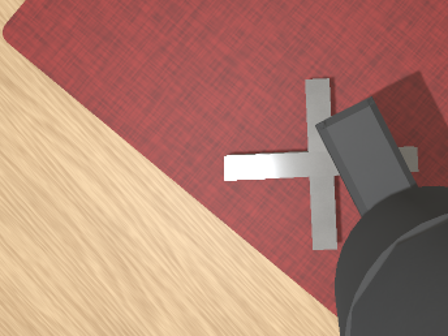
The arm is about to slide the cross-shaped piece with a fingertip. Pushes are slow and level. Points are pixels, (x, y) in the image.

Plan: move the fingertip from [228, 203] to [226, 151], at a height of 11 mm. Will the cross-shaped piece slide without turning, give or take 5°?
No.
